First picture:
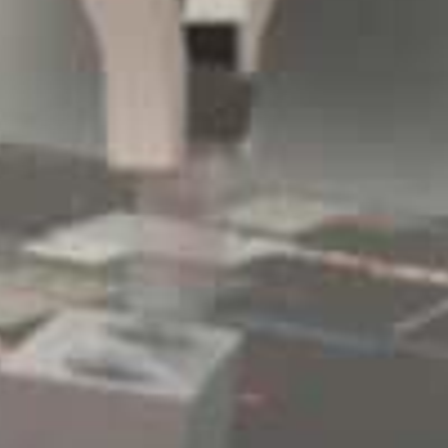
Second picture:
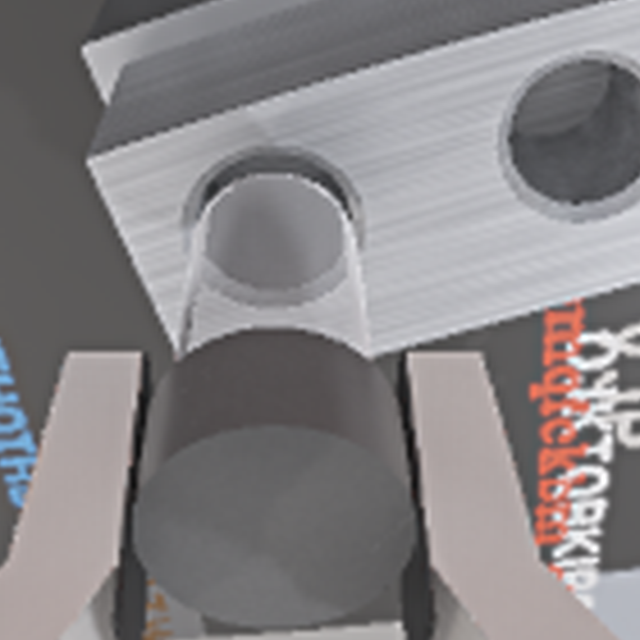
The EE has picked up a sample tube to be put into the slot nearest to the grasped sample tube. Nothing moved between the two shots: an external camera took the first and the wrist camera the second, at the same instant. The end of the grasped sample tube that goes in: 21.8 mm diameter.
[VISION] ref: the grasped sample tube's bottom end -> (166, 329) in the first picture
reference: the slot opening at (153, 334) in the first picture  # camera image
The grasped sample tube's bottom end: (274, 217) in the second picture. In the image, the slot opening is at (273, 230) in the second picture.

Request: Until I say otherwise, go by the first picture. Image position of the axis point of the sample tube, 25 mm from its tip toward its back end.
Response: (180, 227)
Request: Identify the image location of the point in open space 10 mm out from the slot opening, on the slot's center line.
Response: (159, 294)
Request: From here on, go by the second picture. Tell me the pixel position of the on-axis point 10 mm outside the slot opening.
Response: (273, 265)
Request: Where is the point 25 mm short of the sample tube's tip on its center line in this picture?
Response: (274, 314)
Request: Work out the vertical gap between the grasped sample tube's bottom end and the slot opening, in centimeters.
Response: 0.2
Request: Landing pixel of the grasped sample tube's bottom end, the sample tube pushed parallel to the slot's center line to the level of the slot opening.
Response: (274, 211)
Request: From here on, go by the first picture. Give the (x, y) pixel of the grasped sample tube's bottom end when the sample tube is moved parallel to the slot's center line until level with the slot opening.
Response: (164, 337)
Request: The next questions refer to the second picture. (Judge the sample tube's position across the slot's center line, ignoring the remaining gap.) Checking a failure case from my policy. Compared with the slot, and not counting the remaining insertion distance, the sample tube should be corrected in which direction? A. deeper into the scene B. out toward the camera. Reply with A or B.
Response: A
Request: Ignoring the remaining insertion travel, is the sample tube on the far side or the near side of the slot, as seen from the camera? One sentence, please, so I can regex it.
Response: It is on the near side.
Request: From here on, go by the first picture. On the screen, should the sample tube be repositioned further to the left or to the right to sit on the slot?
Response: It should be repositioned further to the left.
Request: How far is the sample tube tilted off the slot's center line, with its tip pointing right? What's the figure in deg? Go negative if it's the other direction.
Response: 0
